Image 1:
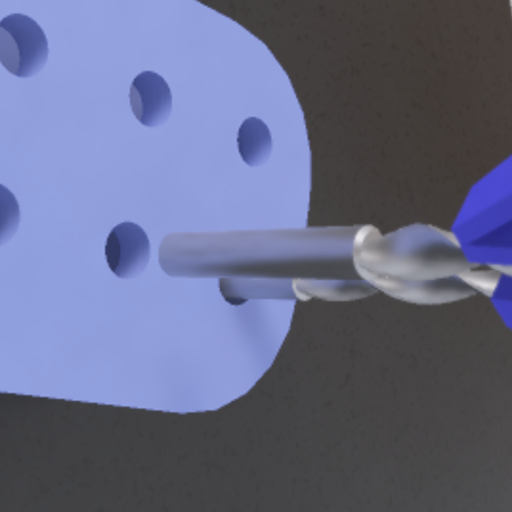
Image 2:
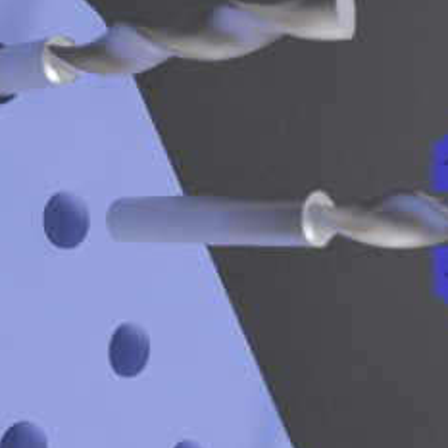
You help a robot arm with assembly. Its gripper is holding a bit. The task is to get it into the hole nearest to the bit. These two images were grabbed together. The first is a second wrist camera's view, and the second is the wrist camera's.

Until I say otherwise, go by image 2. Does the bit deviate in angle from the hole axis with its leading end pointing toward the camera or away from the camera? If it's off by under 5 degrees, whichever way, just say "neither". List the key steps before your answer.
Leading end at [120, 220]
30 mm back along its center line: [384, 218]
If it were straight, that would be at [383, 220]
The difference has a component of 0.2 px away from the camera
At about 7.45 px/mm, that's 0.2 / 7.45 = 0.0 mm
Its back end leans asin(0.0 / 30) = 0° that way
Final answer: neither
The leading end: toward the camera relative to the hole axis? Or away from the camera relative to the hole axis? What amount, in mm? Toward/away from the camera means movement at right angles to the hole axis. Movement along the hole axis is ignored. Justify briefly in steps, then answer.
Image 2: leading end at [120, 220], hole at [66, 219]
Image 1: leading end at [172, 254], hole at [128, 250]
Let g be the gap along the axis, d the offset away from image 2's camera, and s the offset downward in image 2
s ≈ 0.0 mm
In image 2 it looks 5.2 mm out along the axis: 0.62 g + 0.79 d = 5.2
In image 1 it looks 4.3 mm out along the axis: 0.63 g - 0.54 d - 0.56 s = 4.3
Solving: g = 7.5 mm, d = 0.7 mm
Final answer: Away, 0.7 mm
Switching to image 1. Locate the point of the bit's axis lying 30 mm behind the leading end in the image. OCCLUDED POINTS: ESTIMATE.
[433, 252]
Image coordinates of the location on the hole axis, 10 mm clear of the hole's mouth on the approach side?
[192, 249]
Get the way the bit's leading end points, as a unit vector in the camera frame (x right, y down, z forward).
[-0.70, 0.02, 0.72]
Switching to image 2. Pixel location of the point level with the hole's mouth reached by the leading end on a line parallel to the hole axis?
[72, 220]
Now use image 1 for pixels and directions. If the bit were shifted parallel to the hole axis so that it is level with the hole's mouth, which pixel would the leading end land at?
[124, 255]
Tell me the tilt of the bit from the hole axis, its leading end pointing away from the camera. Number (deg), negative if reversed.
0
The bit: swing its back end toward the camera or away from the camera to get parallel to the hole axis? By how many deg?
0 degrees
